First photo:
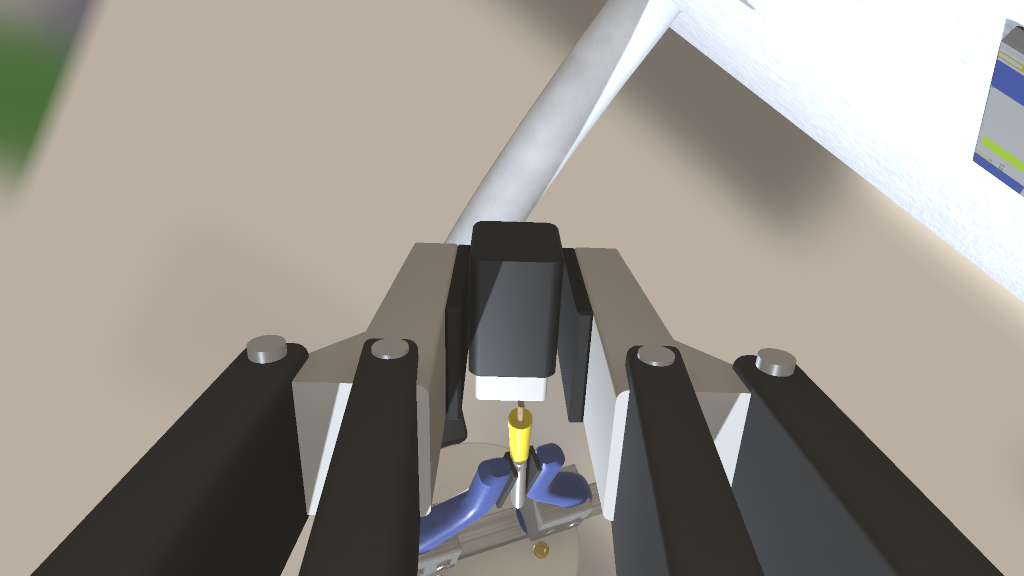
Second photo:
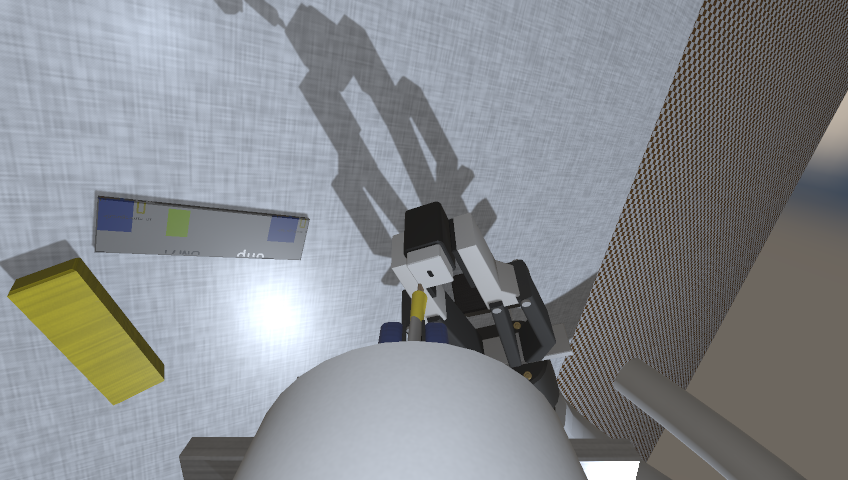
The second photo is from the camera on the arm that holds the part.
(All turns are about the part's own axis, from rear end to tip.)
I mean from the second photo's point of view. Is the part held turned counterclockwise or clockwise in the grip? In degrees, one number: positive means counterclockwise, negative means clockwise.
22
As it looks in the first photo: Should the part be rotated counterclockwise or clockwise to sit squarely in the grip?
counterclockwise
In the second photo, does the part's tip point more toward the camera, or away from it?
away
